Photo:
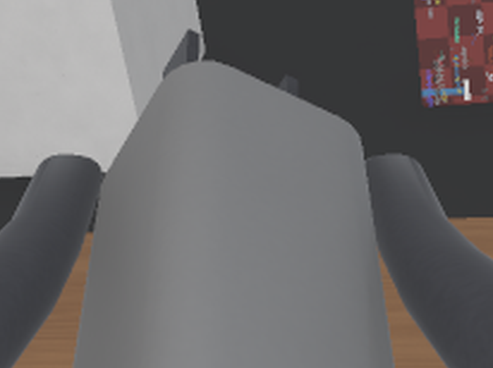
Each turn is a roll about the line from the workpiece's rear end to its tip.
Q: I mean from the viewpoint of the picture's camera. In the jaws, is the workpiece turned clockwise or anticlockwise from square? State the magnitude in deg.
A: Clockwise, 28°
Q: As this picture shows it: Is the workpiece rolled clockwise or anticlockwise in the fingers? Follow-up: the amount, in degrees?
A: Clockwise, 28°
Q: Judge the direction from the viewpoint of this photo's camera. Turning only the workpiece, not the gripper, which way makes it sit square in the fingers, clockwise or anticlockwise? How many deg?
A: Anticlockwise, 28°
